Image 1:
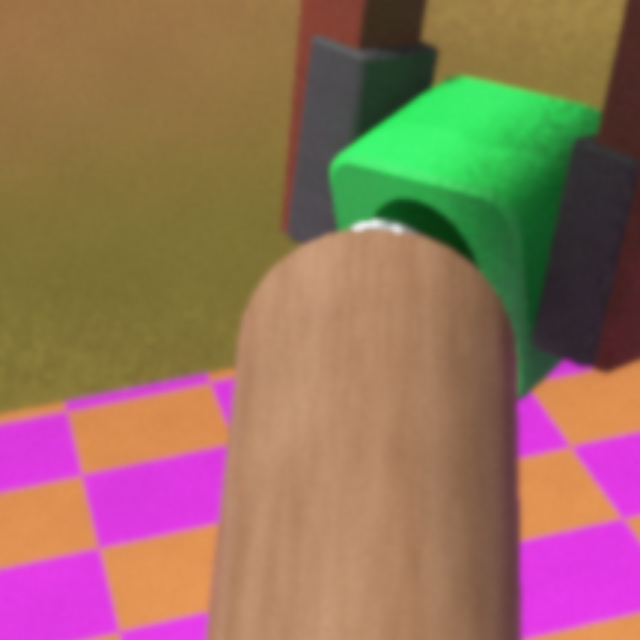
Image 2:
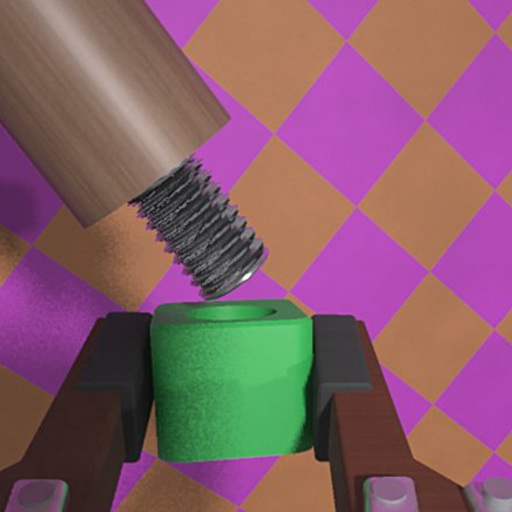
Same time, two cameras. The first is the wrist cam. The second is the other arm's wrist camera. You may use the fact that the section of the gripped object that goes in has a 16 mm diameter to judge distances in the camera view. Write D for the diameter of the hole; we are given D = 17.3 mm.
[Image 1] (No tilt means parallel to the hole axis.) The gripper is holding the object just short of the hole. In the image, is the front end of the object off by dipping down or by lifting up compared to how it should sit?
up

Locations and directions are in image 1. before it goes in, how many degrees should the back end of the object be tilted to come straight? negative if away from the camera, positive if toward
-32°

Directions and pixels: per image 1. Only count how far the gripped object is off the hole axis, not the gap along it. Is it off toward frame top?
Yes

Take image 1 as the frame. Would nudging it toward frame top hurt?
Yes

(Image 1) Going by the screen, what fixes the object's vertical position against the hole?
Bring it lower
